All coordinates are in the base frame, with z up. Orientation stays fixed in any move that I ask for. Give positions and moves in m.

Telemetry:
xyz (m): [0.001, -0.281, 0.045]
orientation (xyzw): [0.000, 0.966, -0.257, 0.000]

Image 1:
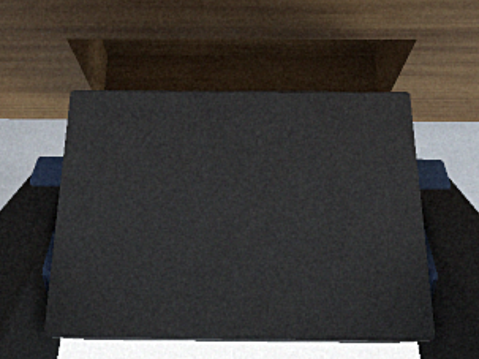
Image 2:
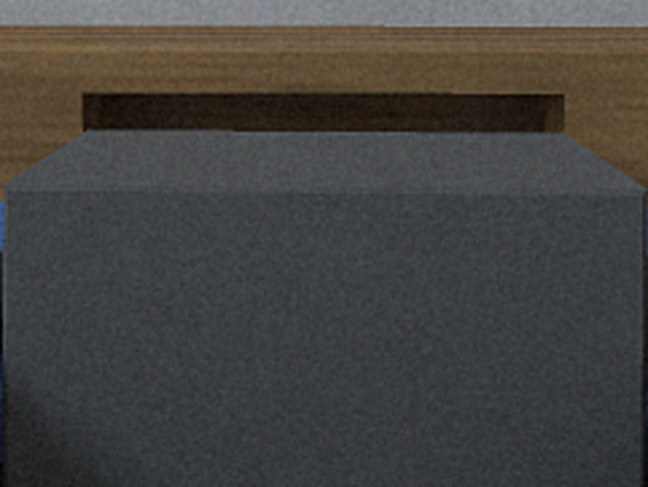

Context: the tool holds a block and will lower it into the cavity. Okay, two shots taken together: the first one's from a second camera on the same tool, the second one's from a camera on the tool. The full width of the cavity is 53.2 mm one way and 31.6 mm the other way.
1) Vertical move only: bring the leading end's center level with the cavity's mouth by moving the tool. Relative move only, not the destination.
[0.000, 0.000, -0.007]
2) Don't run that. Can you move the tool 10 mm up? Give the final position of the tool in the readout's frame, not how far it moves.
[0.001, -0.281, 0.055]
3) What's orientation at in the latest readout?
[0.000, 0.966, -0.257, 0.000]
